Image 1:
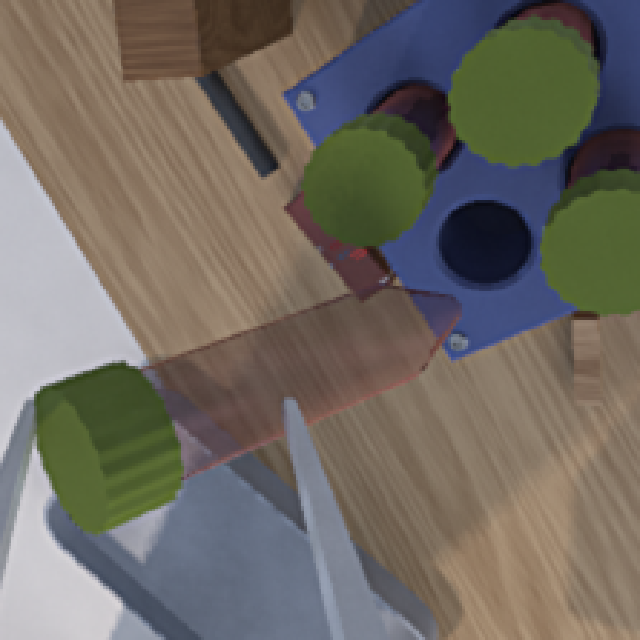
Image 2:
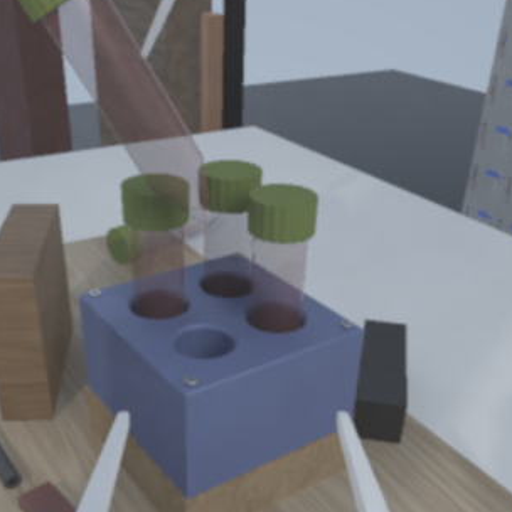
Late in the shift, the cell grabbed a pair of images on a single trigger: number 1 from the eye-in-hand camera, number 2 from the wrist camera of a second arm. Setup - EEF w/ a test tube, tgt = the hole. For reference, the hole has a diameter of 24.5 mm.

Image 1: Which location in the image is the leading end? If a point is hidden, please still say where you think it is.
(452, 307)

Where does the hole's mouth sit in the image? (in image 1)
(483, 244)

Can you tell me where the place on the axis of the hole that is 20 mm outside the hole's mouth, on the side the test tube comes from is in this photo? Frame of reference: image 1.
(472, 270)

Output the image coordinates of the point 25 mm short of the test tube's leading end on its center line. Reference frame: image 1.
(372, 339)

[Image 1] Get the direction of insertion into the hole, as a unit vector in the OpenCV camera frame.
[0.43, -0.40, 0.81]

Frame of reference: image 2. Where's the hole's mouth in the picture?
(204, 340)

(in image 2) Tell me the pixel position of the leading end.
(205, 217)

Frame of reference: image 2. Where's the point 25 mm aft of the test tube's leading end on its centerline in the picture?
(168, 159)

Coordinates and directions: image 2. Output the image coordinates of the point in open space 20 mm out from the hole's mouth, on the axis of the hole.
(204, 296)

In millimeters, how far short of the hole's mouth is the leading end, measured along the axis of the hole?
51 mm

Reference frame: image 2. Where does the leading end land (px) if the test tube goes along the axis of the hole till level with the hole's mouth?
(204, 336)

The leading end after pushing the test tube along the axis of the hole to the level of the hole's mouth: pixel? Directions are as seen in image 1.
(484, 233)

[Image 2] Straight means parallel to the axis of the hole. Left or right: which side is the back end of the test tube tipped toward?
Left

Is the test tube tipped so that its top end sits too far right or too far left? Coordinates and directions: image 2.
left

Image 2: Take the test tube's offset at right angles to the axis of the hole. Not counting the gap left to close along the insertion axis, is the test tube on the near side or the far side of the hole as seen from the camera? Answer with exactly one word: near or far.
far

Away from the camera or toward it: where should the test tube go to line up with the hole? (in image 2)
Toward it

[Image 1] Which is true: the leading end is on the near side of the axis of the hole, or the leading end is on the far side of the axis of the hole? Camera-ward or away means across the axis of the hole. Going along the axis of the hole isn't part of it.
Near side

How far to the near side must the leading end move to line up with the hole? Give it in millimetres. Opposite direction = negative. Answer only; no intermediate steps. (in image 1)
-3
